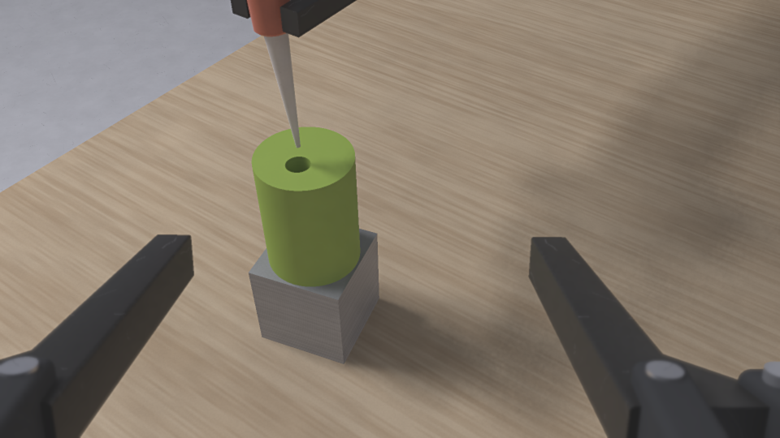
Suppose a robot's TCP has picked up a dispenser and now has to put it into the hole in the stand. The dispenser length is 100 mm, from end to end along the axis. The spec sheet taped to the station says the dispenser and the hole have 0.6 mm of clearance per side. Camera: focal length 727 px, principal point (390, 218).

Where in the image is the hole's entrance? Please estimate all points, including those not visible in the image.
(297, 164)
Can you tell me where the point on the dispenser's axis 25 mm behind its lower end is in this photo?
(287, 91)
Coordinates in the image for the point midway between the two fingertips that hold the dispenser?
(263, 12)
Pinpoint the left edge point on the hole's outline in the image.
(284, 165)
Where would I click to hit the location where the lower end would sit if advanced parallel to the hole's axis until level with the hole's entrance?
(300, 160)
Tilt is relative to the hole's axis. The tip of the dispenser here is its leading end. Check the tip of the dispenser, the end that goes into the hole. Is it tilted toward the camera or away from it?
Toward the camera
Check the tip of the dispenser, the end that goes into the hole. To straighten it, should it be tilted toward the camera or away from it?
Away from it
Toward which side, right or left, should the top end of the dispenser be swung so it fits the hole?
right
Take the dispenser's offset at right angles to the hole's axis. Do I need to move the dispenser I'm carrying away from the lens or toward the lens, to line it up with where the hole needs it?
I need to move it toward the lens.
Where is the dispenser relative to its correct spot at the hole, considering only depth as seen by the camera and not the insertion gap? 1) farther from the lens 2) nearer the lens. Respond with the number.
1
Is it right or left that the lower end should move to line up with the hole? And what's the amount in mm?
1 mm left
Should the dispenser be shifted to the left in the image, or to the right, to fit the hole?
It should be shifted to the left.
